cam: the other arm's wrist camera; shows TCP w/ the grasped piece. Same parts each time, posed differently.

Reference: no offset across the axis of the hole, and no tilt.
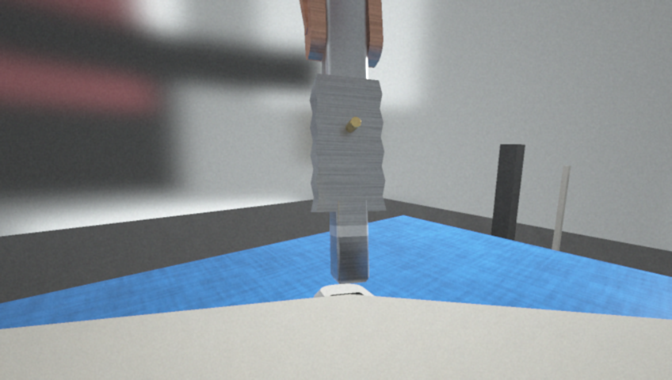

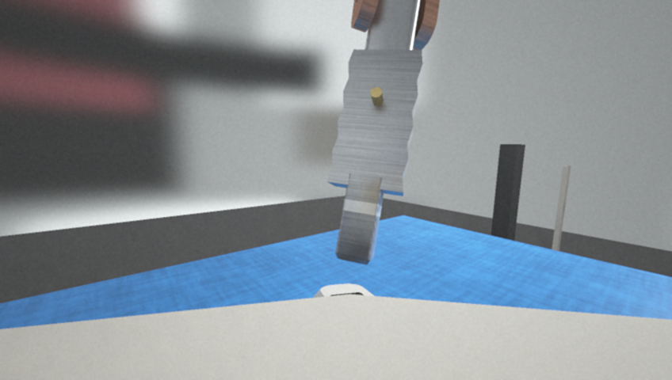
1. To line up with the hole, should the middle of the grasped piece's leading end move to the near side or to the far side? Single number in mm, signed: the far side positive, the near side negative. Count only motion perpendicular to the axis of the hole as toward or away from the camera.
5
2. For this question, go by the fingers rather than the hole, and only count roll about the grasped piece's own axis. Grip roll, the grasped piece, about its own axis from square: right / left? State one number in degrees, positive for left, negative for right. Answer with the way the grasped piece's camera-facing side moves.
29
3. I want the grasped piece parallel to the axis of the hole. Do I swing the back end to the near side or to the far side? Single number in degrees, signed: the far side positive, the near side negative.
-2
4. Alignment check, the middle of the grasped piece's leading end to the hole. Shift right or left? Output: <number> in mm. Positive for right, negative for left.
-1
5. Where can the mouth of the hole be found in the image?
[349, 298]
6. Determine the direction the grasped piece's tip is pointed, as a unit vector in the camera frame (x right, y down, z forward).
[-0.17, 0.98, -0.09]

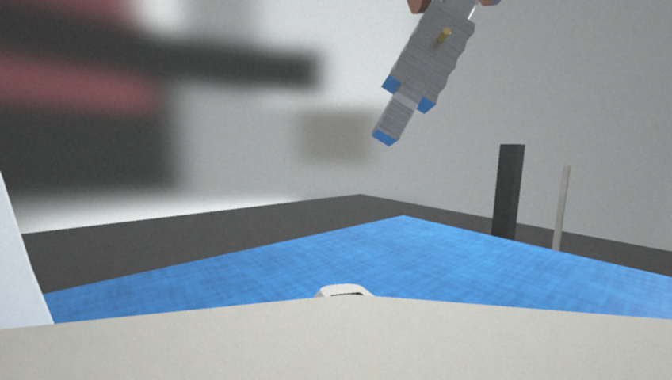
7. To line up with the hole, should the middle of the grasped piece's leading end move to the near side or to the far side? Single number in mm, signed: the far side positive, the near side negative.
-19
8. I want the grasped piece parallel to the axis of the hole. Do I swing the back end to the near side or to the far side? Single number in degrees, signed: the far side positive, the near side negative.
-11
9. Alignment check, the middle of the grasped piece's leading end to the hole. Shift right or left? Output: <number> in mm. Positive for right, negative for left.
-12
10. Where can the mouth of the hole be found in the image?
[349, 298]
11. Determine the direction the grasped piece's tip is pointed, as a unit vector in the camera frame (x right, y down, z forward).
[-0.49, 0.86, -0.18]

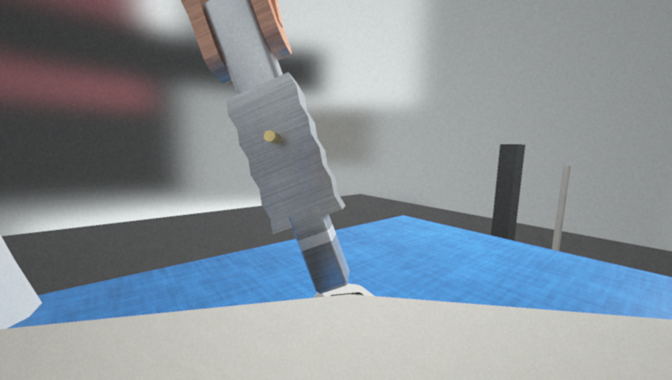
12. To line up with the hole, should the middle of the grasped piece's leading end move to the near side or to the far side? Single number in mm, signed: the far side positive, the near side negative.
1
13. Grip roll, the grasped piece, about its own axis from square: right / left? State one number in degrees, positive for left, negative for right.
0
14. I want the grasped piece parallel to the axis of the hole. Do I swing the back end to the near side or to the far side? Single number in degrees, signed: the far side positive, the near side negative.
5
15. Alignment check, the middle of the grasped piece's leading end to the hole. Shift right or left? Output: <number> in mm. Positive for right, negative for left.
4
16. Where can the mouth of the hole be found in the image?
[349, 298]
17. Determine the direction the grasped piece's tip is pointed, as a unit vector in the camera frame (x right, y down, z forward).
[0.35, 0.94, 0.00]

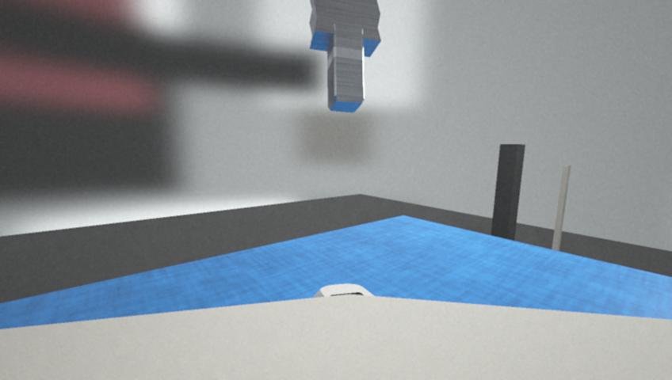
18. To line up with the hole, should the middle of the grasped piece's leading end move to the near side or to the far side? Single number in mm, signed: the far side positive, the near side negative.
0
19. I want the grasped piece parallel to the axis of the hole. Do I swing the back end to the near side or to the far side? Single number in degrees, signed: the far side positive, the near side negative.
0
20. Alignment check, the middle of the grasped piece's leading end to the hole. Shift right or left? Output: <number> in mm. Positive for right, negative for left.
0
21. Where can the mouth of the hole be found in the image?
[349, 298]
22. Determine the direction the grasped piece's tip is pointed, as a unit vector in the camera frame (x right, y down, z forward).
[0.01, 1.00, -0.08]

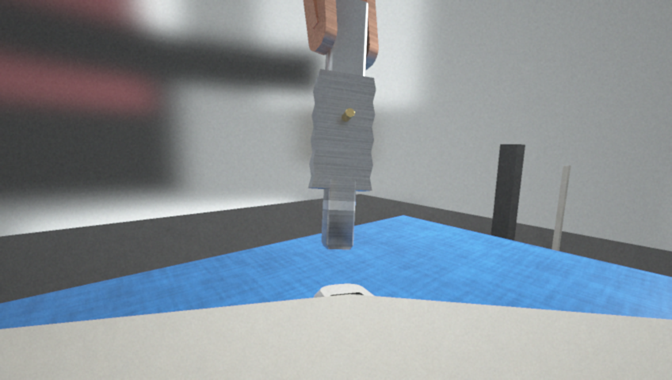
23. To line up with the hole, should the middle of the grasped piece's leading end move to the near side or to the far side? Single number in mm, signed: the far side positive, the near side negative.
-13
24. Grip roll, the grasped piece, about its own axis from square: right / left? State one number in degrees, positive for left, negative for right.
21
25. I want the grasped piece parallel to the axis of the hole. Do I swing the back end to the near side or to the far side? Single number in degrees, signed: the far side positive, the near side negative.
1
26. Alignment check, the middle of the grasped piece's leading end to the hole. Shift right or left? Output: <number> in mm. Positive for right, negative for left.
4
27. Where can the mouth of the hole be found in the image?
[349, 298]
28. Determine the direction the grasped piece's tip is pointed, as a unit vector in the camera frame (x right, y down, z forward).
[-0.05, 1.00, -0.05]

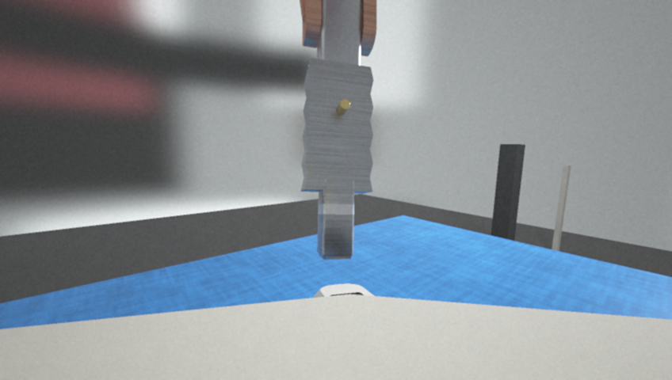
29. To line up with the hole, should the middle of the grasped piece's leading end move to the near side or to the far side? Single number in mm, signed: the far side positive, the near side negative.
-2
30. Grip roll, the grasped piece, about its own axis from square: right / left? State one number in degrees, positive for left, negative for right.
0
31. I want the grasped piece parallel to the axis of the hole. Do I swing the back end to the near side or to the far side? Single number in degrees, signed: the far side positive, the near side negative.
-1
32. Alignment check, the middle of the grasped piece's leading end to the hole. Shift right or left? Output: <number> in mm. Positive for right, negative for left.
4
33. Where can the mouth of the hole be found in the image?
[349, 298]
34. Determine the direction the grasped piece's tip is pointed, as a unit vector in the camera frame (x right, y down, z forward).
[-0.02, 1.00, -0.09]

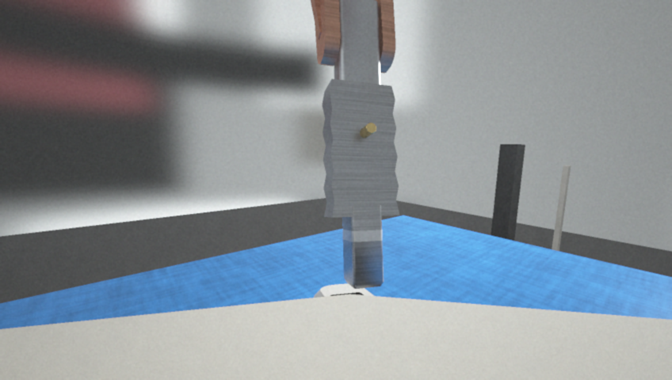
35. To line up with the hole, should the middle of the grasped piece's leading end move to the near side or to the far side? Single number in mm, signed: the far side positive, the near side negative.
-1
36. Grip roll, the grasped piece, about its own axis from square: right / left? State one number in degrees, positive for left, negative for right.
0
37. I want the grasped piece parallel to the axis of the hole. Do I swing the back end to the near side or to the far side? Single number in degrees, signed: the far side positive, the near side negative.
0
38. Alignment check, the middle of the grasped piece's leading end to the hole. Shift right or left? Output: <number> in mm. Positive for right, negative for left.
-4
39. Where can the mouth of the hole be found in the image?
[349, 298]
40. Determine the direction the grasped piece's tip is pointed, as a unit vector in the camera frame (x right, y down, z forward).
[0.02, 1.00, -0.07]
